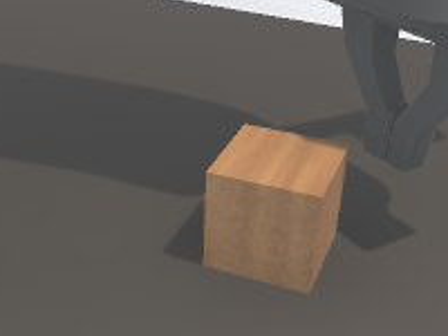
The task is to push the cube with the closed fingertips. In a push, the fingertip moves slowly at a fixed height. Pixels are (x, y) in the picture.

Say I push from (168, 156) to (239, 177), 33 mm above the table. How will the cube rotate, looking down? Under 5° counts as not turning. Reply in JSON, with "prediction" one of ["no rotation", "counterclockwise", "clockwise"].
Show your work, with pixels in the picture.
In the picture, it goes mostly right.
The center of mass is at (275, 205). Projected to the push's height, it's at (279, 169).
The push's line passes below the center of mass.
Pushing right, below the center of mass, turns it counterclockwise.
Answer: {"prediction": "counterclockwise"}
